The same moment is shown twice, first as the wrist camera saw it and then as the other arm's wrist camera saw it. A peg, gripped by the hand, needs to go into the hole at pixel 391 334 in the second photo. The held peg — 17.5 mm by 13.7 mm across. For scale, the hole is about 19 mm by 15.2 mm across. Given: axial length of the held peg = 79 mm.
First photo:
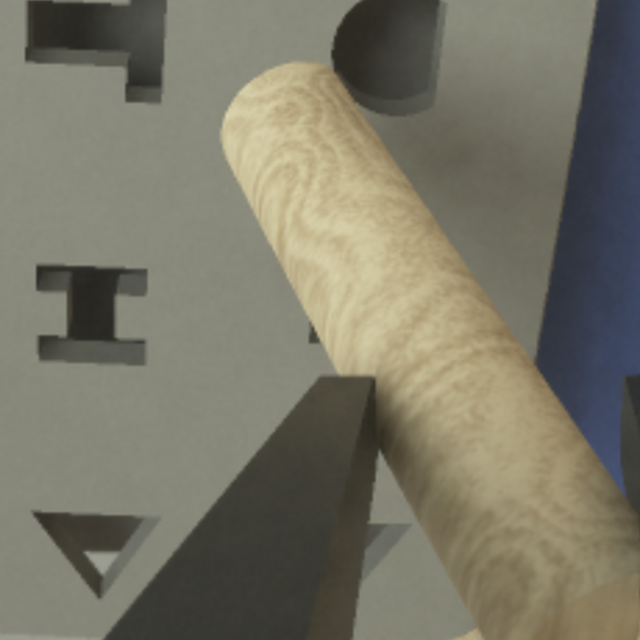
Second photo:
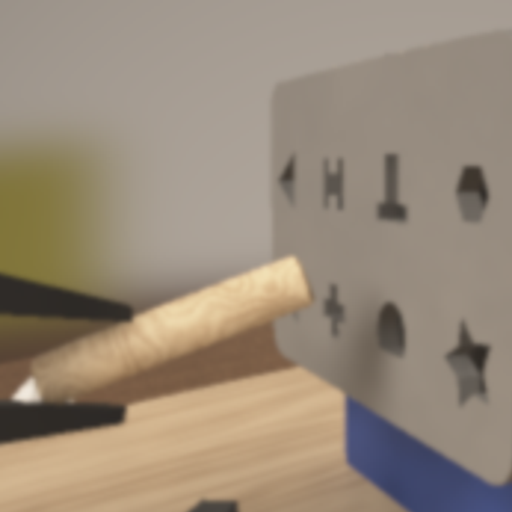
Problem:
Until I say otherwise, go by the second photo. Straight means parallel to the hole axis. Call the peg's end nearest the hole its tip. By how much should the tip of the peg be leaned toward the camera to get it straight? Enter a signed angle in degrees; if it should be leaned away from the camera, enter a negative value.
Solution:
-14°
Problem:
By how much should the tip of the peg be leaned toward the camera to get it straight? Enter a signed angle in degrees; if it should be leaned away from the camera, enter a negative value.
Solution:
-14°
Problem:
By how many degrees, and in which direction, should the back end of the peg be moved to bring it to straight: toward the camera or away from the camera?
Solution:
14°, toward the camera
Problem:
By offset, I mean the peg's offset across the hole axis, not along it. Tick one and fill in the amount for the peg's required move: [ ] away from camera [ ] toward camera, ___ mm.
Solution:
Away from camera, 1.5 mm
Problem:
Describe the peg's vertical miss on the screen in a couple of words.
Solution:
Too far up
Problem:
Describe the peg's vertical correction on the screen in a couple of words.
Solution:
Move it down
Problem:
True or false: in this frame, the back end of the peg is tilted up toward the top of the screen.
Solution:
False
